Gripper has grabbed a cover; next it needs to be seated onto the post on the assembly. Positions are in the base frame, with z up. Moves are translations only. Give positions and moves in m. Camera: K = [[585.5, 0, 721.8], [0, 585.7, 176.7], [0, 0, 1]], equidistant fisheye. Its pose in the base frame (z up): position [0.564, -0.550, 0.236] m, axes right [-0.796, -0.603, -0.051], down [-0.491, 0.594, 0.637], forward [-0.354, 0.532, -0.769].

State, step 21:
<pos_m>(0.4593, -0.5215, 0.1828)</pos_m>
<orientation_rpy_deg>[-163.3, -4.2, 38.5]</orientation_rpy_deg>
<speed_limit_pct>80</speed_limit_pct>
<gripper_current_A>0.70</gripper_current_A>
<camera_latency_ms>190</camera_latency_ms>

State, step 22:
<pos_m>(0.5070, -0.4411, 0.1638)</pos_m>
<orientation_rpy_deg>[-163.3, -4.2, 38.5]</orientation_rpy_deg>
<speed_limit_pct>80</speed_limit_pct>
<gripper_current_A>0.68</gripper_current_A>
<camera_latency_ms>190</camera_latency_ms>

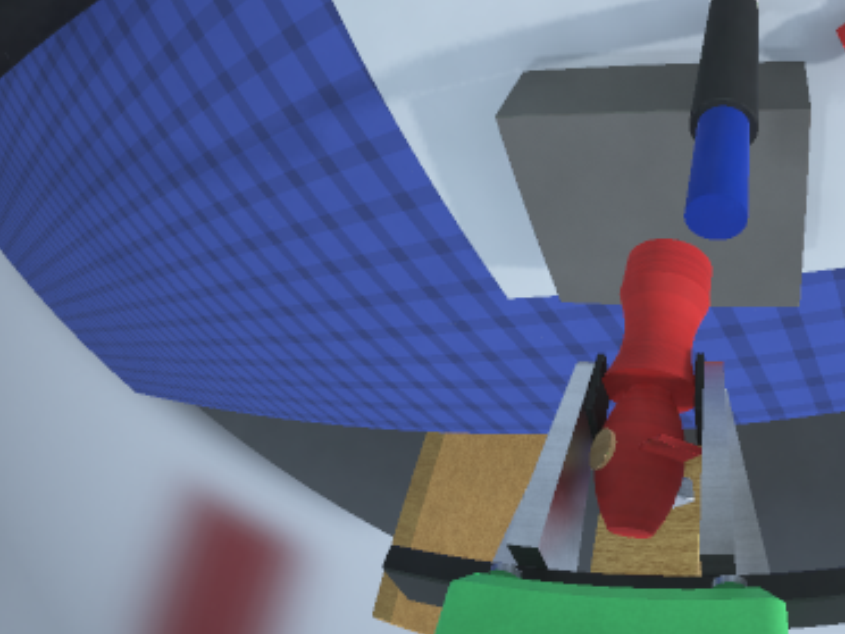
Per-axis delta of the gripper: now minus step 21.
(0.0477, 0.0804, -0.0190)
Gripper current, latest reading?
0.68 A
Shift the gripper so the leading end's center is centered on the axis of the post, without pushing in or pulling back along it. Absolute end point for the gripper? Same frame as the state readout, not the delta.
(0.5079, -0.4632, 0.1638)
